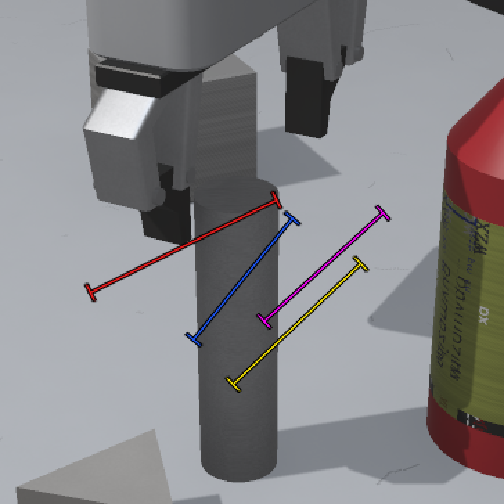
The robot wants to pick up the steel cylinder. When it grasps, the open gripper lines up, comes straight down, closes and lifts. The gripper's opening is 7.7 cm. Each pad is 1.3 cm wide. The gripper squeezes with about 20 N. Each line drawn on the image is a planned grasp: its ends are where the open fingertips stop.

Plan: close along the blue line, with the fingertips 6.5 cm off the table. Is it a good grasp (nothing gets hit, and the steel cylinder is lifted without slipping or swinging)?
Yes
